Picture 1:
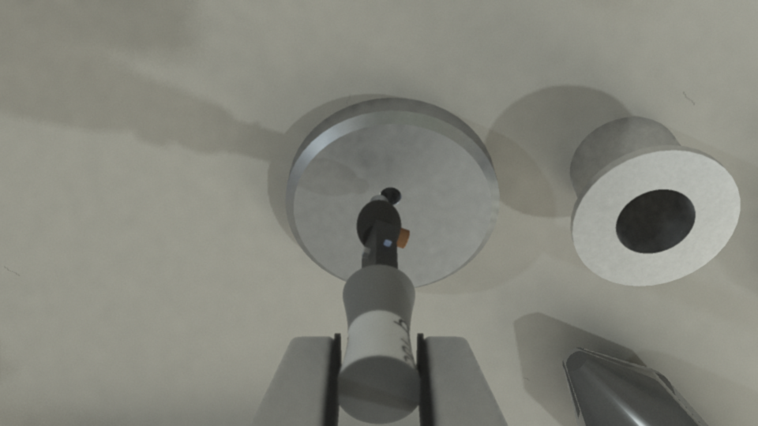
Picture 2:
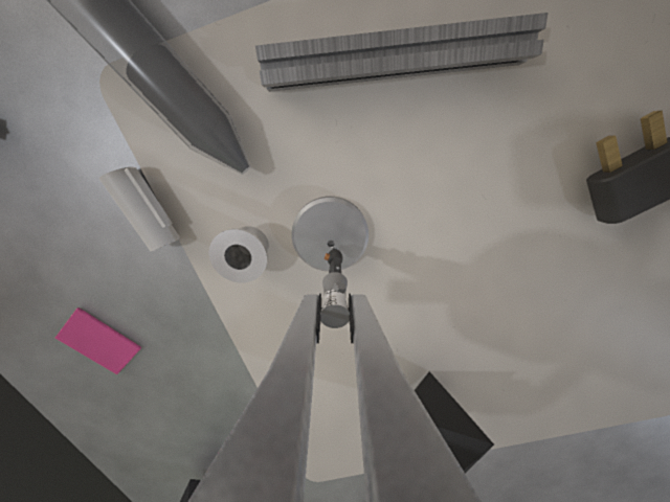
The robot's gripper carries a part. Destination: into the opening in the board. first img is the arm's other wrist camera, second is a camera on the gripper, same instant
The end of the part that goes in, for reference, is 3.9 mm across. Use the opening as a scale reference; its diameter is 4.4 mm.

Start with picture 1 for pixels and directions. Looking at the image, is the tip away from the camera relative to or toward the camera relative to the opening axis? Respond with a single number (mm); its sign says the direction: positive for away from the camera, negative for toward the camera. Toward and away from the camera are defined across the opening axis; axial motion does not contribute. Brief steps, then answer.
Picture 1: tip at (379, 203), opening at (390, 196)
Picture 2: tip at (334, 249), opening at (330, 243)
Let g be the gap along the axis, d the offset away from picture 1's camera, and s the offset to the right in picture 1
s ≈ -2.4 mm
In picture 1 it looks 1.2 mm out along the axis: 0.54 g + 0.84 d + 0.01 s = 1.2
In picture 2 it looks 3.3 mm out along the axis: 0.32 g - 0.94 d + 0.05 s = 3.3
Solving: g = 5.2 mm, d = -1.9 mm
Answer: -1.9
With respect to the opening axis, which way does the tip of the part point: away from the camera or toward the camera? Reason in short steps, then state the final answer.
Tip at (379, 203)
50 mm back along its center line: (379, 358)
If it were straight, that would be at (378, 388)
The difference has a component of 28.6 px toward the camera
At about 4.93 px/mm, that's 28.6 / 4.93 = 5.8 mm
Its rear end leans asin(5.8 / 50) = 7° that way, so its tip points away from the camera
Answer: away
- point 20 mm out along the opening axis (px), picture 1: (391, 253)
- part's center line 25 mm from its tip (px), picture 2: (334, 272)
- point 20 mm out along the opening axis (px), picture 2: (330, 256)
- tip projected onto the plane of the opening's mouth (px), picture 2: (334, 246)
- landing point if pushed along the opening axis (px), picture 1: (379, 189)
